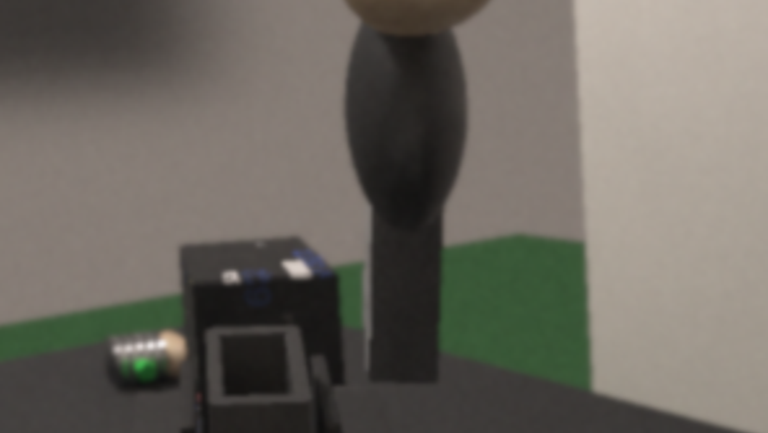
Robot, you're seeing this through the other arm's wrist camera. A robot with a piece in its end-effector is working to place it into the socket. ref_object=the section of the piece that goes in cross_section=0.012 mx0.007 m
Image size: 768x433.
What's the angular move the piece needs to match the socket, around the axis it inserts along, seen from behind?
5 degrees counterclockwise
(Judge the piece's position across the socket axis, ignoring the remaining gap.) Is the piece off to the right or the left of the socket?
It's off to the right.
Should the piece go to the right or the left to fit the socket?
It should go to the left.
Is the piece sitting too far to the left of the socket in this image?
No
